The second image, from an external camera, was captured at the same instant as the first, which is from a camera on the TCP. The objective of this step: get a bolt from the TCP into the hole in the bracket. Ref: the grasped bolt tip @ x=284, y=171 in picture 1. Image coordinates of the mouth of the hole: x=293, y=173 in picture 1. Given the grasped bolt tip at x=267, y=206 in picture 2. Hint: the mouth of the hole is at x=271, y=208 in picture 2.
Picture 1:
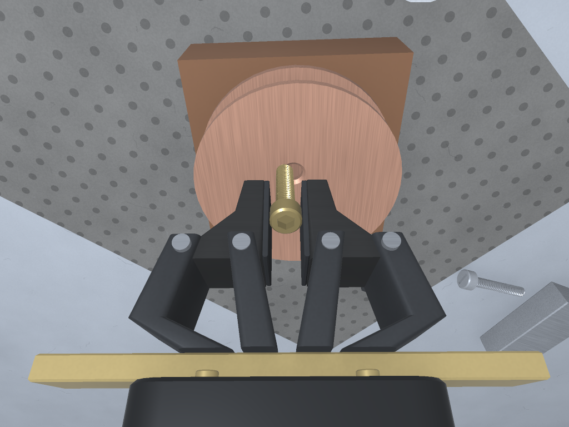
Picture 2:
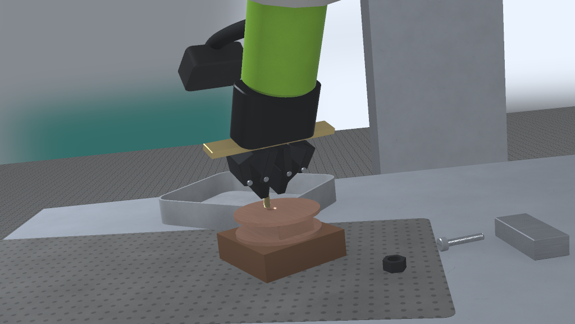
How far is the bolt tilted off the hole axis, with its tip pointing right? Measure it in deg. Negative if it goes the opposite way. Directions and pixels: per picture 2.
0
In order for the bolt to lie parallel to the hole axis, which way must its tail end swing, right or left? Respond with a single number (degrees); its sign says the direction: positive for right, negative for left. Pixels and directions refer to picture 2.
0
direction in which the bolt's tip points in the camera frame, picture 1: [-0.01, -0.60, 0.80]
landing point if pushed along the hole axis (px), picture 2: x=267, y=209
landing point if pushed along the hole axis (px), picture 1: x=284, y=168
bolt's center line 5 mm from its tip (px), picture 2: x=266, y=201
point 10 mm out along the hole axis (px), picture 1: x=293, y=189
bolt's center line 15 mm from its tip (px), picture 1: x=285, y=195
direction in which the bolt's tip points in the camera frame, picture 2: [0.09, 0.98, 0.18]
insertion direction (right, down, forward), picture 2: [0.10, 0.98, 0.19]
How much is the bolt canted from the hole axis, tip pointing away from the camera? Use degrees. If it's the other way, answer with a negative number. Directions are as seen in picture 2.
-1
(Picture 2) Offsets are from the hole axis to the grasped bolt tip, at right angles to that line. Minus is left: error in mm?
-3.7 mm
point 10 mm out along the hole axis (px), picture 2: x=270, y=197
